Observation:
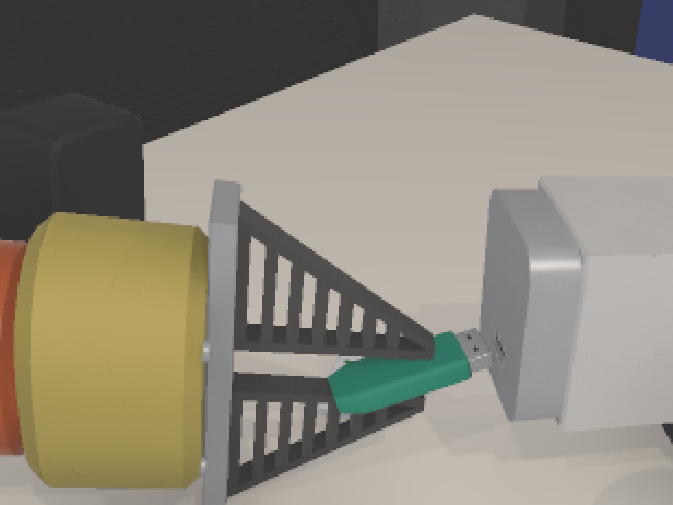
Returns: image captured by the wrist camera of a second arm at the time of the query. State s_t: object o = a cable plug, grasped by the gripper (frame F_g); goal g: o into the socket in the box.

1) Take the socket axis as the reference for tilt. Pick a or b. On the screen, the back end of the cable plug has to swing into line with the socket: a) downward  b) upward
b
